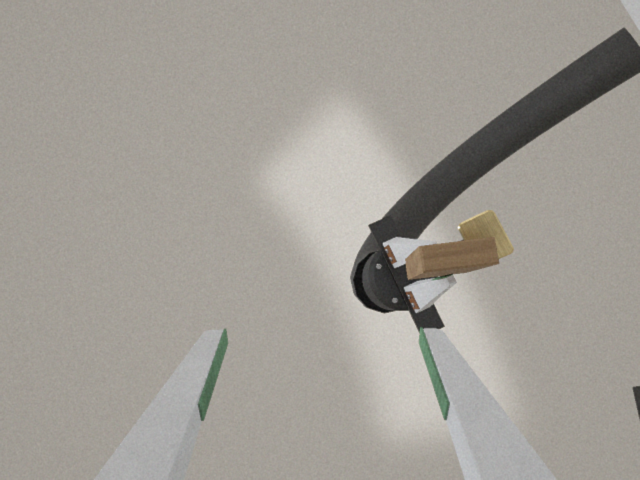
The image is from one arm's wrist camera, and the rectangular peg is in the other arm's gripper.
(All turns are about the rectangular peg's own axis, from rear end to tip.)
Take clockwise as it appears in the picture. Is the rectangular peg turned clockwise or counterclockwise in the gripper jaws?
Clockwise
